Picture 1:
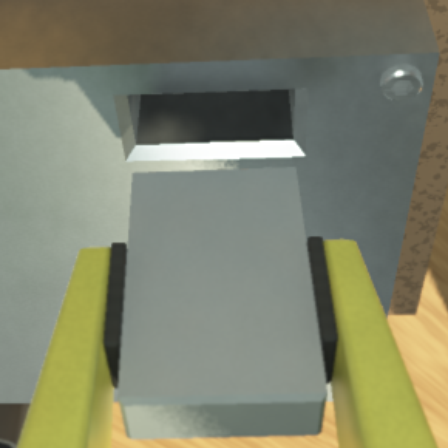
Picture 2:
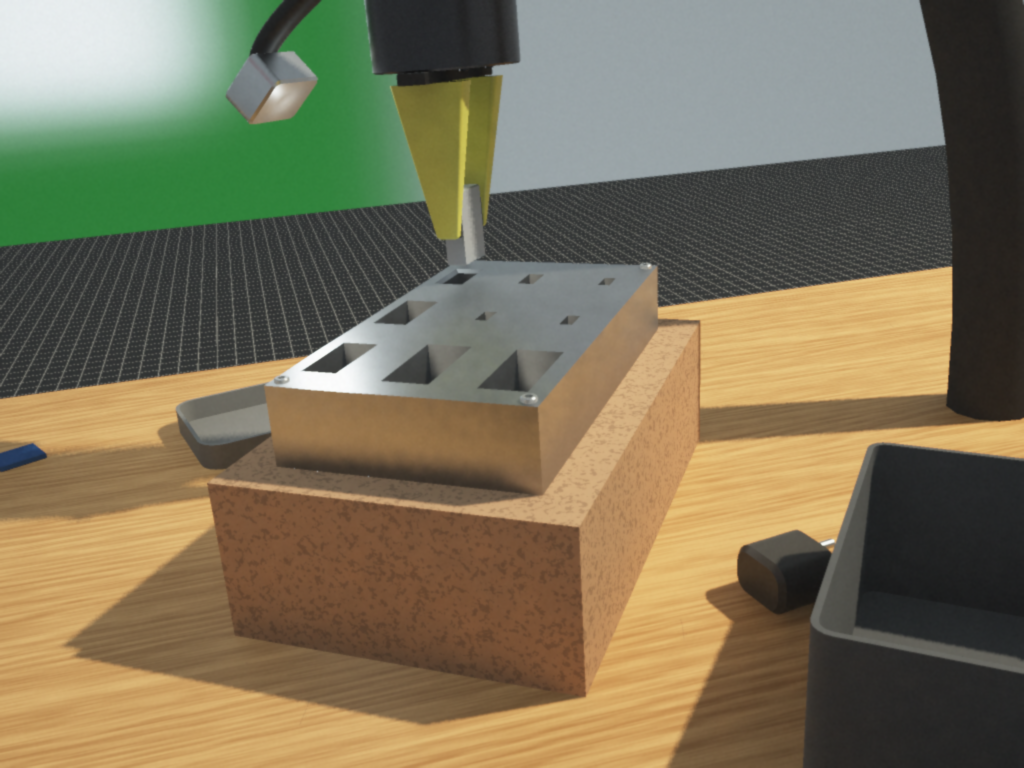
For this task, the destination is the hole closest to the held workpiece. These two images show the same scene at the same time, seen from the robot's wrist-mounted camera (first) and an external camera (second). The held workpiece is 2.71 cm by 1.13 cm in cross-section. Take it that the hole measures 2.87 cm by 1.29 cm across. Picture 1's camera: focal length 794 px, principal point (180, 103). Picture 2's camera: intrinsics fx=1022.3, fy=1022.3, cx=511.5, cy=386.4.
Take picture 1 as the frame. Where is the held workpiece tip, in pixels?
(214, 188)
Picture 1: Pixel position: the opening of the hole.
(212, 126)
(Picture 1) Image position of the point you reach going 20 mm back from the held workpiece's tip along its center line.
(218, 287)
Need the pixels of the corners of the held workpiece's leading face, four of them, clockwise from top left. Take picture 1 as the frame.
(137, 172), (290, 167), (288, 204), (142, 209)
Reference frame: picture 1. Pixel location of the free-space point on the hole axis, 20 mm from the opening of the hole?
(212, 218)
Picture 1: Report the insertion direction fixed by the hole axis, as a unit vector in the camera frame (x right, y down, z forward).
[0.03, -0.70, 0.71]
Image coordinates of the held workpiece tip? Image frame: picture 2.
(467, 260)
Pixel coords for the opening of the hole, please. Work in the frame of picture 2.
(459, 276)
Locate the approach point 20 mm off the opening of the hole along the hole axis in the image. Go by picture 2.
(456, 242)
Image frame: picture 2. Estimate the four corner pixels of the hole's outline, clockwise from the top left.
(438, 282), (458, 269), (478, 270), (459, 283)
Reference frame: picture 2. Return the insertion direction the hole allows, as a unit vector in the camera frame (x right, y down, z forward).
[0.06, 0.93, 0.36]
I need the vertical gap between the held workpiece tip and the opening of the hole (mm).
9.4 mm
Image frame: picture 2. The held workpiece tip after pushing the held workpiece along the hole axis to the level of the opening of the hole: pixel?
(468, 276)
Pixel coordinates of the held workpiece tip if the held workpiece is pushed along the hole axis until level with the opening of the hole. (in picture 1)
(214, 148)
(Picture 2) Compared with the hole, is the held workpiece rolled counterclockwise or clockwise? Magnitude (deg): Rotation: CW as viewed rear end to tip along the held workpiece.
Clockwise, 1.4 degrees
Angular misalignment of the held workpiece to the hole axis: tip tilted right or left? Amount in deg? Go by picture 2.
Right, 1.0 degrees
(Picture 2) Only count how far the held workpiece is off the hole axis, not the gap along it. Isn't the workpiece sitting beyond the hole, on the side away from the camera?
No
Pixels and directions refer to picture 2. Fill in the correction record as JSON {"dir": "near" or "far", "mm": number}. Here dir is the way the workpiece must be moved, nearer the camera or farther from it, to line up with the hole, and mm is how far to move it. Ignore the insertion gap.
{"dir": "far", "mm": 2.2}
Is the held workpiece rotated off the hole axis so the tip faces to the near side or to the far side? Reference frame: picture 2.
Near side
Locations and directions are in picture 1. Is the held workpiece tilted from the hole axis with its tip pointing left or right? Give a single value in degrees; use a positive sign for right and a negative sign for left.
-1.6
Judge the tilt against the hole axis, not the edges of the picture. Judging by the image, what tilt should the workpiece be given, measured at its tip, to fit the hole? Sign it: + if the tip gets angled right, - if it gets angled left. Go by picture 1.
1.6°
